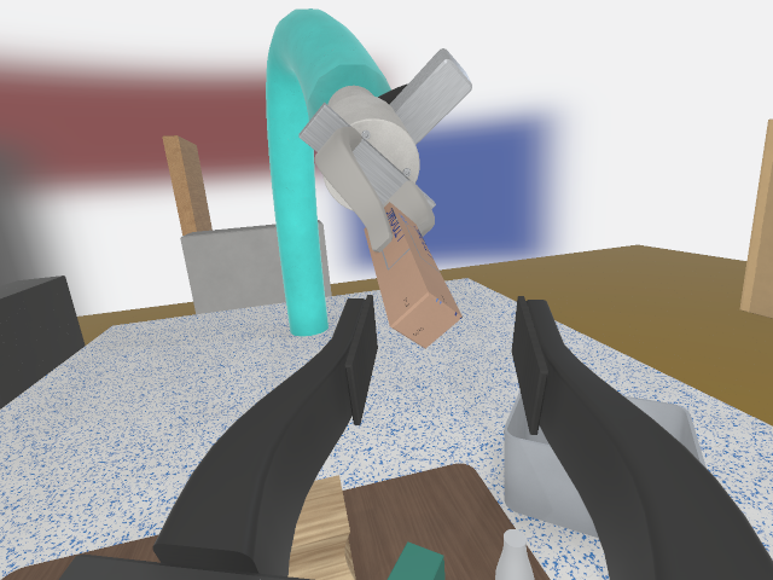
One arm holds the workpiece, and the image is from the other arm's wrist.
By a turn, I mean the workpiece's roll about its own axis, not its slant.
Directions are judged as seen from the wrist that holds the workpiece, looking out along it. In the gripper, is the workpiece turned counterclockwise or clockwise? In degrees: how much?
0°
